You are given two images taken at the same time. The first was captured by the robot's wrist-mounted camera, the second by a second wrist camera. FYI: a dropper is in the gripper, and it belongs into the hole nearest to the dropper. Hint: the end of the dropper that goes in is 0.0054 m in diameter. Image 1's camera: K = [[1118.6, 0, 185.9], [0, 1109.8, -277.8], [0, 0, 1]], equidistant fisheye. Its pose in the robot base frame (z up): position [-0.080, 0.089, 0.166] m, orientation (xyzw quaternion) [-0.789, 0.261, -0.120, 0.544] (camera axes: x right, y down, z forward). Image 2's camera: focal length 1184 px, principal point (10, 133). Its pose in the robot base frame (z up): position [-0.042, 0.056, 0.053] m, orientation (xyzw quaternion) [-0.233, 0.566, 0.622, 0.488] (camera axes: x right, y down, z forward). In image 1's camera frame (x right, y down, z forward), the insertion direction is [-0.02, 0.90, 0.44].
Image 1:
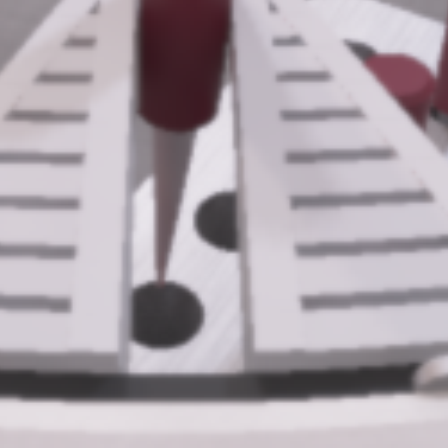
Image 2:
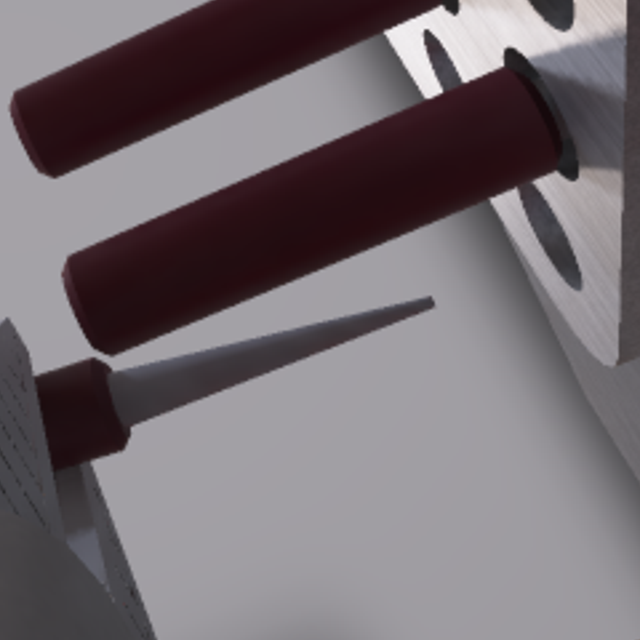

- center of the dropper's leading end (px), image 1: (159, 283)
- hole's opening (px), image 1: (160, 314)
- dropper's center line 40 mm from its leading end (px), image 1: (182, 42)
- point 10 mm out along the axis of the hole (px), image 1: (160, 273)
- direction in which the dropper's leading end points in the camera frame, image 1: [-0.07, 0.92, 0.38]
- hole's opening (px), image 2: (548, 232)
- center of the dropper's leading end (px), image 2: (433, 301)
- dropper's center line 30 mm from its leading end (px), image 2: (123, 398)
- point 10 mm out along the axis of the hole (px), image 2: (444, 274)
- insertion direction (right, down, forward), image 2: [0.90, -0.41, -0.15]
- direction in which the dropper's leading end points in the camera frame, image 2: [0.92, -0.34, -0.20]
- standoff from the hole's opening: 12.2 mm
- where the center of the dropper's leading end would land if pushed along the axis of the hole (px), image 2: (564, 248)
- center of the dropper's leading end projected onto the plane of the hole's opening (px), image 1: (159, 334)
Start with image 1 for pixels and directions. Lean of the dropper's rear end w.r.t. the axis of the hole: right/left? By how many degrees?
right, 3 deg
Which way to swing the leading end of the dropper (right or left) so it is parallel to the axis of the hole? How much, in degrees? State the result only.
right, 3 deg
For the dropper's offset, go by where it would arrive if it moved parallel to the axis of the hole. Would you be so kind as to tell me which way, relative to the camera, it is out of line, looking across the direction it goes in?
Toward the camera
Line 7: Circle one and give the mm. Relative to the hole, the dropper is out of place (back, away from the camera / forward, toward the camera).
Forward, toward the camera, 3.3 mm
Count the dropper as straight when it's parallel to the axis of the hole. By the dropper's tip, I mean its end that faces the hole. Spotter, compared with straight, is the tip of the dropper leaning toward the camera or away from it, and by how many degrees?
Toward the camera, 4°
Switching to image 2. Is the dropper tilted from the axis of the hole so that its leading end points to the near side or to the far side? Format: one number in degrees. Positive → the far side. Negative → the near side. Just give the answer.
-1
